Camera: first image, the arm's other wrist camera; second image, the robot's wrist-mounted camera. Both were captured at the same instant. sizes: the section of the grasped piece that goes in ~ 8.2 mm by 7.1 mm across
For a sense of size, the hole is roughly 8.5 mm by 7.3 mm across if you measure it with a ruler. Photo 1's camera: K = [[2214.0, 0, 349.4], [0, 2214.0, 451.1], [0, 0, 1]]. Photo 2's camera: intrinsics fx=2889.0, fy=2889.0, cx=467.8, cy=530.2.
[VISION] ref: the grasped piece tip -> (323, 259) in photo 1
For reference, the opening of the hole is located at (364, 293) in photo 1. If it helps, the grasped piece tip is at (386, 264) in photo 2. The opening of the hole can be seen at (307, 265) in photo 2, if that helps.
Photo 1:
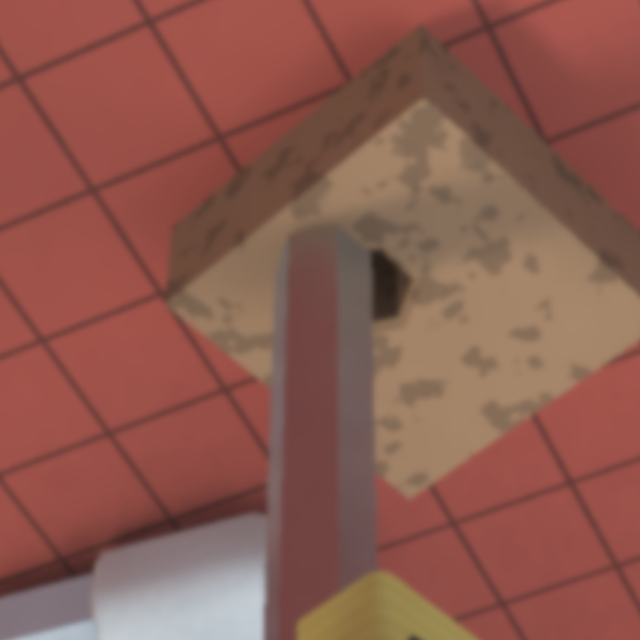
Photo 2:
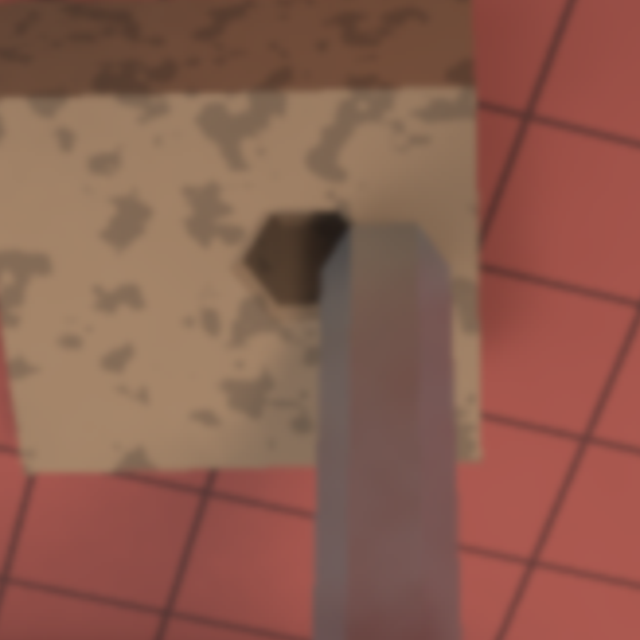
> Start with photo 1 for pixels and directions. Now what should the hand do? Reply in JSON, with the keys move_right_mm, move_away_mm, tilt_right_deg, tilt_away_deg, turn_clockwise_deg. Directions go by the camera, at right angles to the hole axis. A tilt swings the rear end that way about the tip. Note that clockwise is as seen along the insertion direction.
{"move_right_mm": 3.4, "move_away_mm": 3.6, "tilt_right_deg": 0, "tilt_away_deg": 0, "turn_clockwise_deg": 0}

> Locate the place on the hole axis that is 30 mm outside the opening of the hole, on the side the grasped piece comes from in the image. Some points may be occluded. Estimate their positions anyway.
(368, 537)

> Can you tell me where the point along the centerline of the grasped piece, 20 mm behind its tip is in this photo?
(322, 414)

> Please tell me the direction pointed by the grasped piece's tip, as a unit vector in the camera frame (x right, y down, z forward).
[0.00, -0.66, 0.75]

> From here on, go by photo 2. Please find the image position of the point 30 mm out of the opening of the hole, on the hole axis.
(297, 585)

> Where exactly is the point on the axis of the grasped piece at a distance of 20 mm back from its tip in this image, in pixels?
(386, 468)

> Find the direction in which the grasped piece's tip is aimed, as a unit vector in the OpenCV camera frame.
[-0.02, -0.66, 0.75]

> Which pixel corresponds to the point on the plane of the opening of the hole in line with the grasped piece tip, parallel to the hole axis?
(386, 263)

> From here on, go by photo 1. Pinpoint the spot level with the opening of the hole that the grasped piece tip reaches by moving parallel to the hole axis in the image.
(323, 258)
